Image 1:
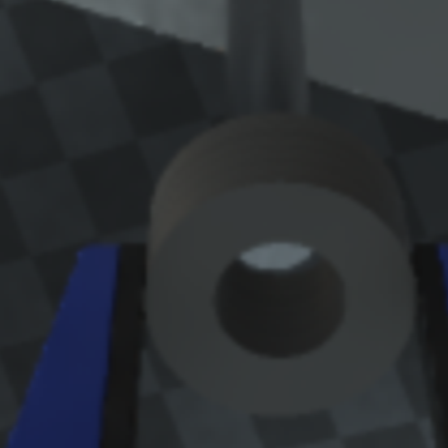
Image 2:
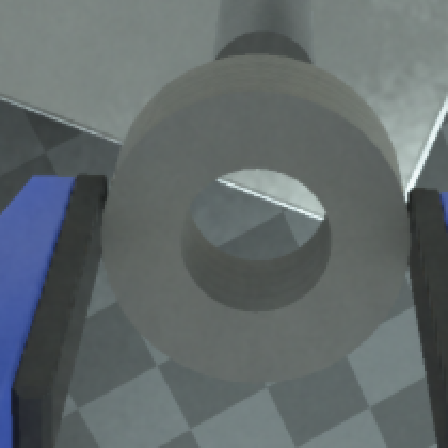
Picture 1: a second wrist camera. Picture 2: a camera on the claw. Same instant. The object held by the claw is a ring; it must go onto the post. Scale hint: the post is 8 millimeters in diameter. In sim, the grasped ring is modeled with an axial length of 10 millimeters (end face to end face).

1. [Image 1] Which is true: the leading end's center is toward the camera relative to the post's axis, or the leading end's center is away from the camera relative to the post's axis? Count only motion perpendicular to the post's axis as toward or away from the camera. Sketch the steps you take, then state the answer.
Image 1: leading end at [276, 222], post at [273, 229]
Image 2: leading end at [257, 194], post at [262, 84]
Let g be the gap along the axis, d the offset away from image 1's camera, and s the offset to the right in image 1
s ≈ 0.3 mm
In image 1 it looks -0.5 mm out along the axis: 0.56 g + 0.83 d = -0.5
In image 2 it looks 7.8 mm out along the axis: 0.25 g - 0.97 d + 0.04 s = 7.8
Solving: g = 8.0 mm, d = -6.0 mm
Final answer: toward
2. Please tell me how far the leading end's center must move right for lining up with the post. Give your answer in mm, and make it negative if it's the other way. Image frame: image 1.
-0.3
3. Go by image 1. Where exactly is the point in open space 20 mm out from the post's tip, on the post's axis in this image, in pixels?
[279, 384]
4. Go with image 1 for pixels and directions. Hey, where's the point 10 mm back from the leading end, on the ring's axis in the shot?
[280, 299]
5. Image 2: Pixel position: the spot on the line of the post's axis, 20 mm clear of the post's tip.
[259, 162]
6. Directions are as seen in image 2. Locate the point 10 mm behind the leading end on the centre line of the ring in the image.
[256, 240]
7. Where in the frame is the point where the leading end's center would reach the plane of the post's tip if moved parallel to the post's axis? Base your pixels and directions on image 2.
[259, 161]
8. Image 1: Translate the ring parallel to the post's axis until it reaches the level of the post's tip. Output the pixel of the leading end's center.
[274, 168]
